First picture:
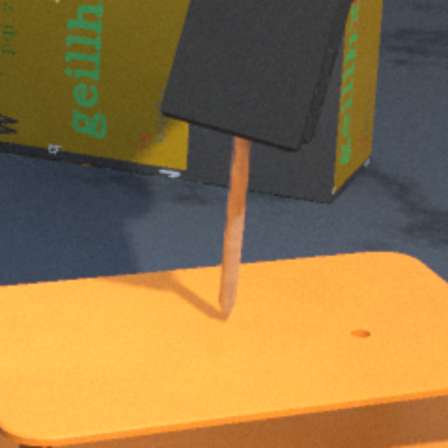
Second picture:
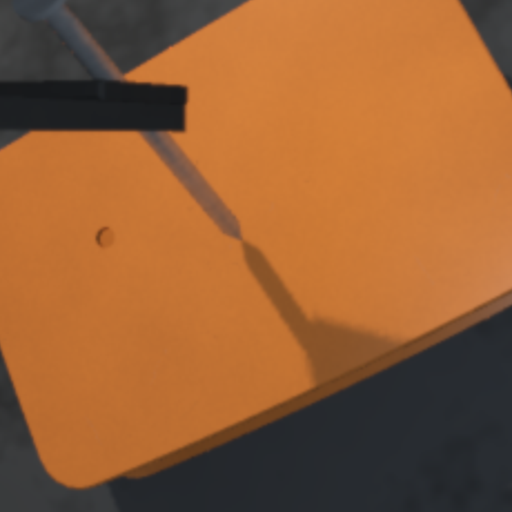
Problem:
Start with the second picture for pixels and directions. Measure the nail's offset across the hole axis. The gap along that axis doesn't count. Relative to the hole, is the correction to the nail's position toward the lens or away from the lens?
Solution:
Away from the lens
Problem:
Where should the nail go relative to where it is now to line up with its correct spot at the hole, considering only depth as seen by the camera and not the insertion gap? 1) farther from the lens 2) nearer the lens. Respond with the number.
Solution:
1
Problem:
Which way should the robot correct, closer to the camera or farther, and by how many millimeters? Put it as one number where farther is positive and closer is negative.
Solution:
+23.5 mm
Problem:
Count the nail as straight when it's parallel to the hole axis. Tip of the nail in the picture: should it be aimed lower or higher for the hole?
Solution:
higher
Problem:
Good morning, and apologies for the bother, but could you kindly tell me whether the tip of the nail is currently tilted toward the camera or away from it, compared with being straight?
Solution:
Toward
